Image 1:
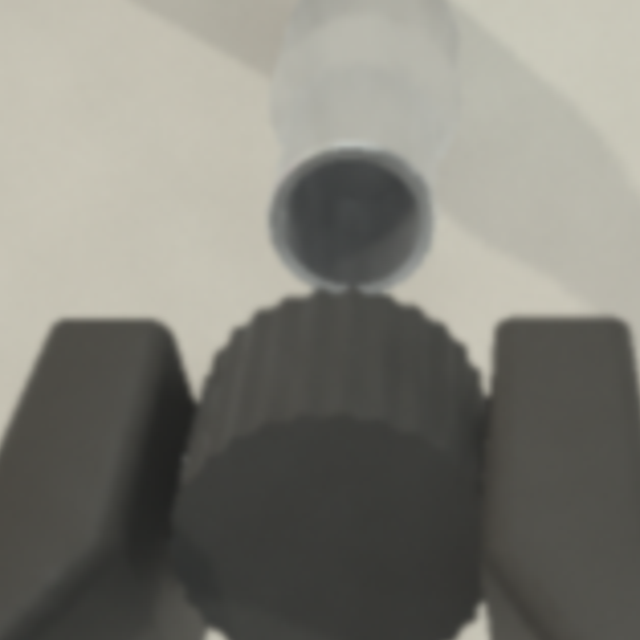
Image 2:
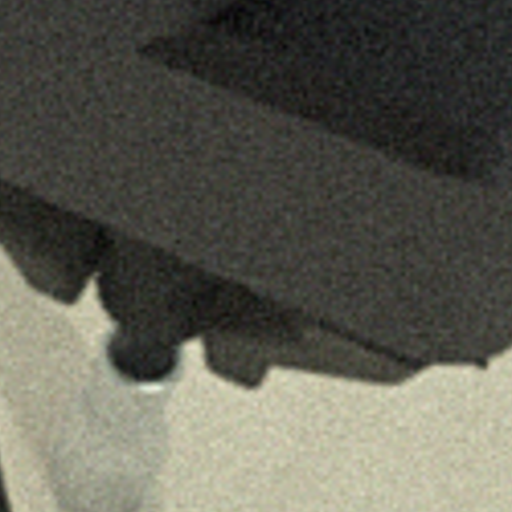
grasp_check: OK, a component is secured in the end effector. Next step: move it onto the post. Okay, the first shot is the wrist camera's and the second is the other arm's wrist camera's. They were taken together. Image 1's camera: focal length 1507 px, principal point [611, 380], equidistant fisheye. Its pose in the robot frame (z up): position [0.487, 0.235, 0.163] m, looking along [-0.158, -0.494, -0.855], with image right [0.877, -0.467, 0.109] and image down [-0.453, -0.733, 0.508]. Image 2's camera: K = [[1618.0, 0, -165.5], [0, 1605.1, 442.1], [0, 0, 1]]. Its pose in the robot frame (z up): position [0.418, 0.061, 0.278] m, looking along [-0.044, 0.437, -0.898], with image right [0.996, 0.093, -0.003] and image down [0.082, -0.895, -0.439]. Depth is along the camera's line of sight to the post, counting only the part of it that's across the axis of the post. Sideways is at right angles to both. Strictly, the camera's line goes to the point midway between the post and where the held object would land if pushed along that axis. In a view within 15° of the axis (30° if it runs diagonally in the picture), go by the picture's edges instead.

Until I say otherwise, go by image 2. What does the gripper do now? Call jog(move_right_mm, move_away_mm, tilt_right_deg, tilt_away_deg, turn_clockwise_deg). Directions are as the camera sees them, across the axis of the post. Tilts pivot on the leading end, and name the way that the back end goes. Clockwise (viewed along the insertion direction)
jog(0.4, 3.3, 0, 0, 0)
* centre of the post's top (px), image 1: [351, 223]
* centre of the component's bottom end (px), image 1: [344, 417]
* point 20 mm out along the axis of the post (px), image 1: [339, 340]
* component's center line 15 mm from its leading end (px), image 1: [334, 547]
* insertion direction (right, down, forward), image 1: [-0.11, -0.51, 0.85]
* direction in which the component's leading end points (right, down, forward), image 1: [-0.11, -0.51, 0.85]
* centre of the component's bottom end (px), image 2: [162, 286]
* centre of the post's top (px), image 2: [143, 351]
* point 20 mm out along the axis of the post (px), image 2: [165, 287]
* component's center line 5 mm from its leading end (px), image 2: [169, 268]
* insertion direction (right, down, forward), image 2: [0.00, 0.44, 0.90]
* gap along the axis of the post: 25.1 mm
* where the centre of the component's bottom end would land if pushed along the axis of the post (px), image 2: [135, 367]
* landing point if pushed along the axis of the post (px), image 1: [358, 259]
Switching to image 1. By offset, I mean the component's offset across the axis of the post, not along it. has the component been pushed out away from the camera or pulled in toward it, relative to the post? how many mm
pushed out away from the camera, 3.2 mm
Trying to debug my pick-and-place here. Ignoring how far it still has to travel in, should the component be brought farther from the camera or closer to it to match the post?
Closer
